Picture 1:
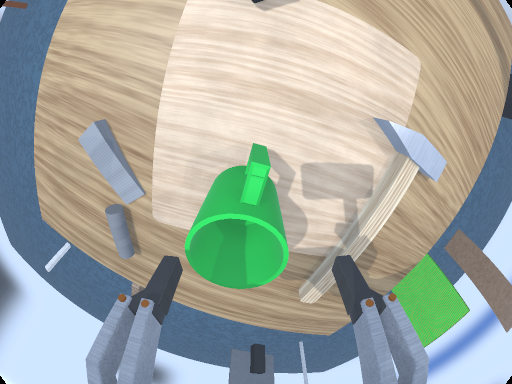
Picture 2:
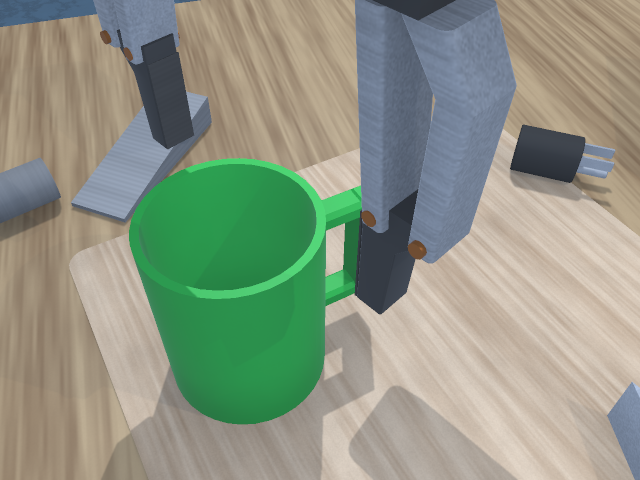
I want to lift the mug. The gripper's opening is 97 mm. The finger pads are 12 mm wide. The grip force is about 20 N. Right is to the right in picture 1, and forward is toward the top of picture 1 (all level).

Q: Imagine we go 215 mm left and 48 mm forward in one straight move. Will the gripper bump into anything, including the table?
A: No.
